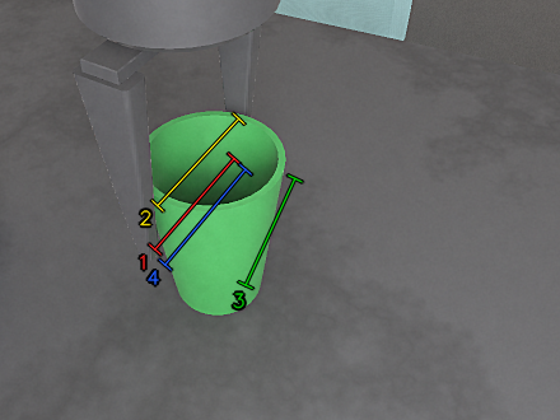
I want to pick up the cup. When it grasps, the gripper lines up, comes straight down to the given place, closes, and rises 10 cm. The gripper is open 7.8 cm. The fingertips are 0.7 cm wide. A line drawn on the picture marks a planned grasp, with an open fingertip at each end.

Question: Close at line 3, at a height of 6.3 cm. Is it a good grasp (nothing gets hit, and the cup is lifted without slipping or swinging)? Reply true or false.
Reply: false
